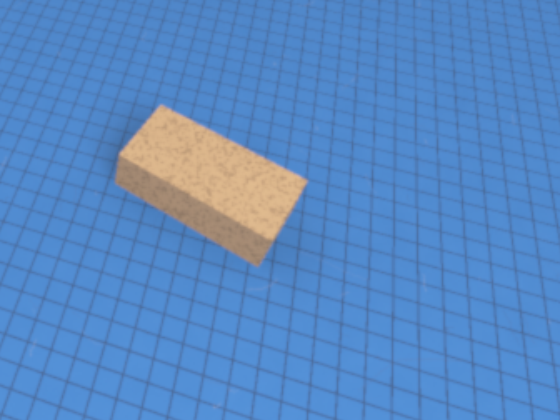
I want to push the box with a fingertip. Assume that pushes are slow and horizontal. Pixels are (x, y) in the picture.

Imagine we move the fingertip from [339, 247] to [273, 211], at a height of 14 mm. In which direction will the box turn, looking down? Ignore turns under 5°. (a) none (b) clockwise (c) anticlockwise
a
